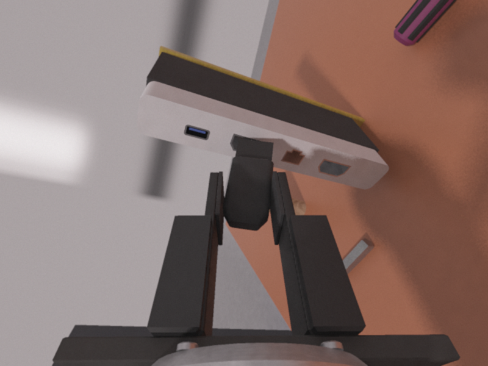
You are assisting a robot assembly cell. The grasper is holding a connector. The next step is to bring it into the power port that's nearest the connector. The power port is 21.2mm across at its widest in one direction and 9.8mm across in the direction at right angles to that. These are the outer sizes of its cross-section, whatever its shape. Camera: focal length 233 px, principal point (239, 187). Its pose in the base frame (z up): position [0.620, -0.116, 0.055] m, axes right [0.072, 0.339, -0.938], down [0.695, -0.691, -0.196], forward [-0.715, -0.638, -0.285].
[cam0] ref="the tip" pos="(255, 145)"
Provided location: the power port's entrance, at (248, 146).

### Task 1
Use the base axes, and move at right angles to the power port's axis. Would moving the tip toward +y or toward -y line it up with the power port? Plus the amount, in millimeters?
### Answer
-y, 4.1 mm
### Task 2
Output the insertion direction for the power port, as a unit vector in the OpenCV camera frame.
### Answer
[-0.07, -0.70, 0.72]
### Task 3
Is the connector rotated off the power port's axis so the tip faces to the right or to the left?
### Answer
right
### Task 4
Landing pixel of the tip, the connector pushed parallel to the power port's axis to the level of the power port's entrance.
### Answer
(254, 142)
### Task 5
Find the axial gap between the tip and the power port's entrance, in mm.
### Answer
3.9 mm
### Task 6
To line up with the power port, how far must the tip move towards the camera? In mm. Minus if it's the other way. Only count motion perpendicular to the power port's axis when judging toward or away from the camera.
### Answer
-2.0
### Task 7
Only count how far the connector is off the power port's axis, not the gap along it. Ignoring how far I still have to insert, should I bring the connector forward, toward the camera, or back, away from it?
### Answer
I should bring it back.
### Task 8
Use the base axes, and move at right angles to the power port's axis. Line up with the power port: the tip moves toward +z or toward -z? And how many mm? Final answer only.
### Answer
+z, 3.1 mm
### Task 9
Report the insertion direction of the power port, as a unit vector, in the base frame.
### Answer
[-1.00, 0.00, 0.00]
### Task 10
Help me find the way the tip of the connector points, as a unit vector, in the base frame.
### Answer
[-0.94, 0.32, -0.11]
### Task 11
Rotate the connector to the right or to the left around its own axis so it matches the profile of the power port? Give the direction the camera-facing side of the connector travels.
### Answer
right
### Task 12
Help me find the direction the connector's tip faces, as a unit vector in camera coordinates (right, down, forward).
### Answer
[0.15, -0.85, 0.50]
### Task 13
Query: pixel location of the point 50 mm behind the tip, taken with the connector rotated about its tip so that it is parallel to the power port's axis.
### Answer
(268, 206)
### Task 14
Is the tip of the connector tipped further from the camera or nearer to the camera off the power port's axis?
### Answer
nearer
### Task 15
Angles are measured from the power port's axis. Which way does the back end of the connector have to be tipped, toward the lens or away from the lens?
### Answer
Toward the lens
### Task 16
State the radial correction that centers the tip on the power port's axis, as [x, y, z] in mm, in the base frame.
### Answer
[0.0, -4.1, 3.1]
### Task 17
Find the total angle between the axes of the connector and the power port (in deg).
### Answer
20.1°
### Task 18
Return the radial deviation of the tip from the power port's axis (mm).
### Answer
5.2 mm
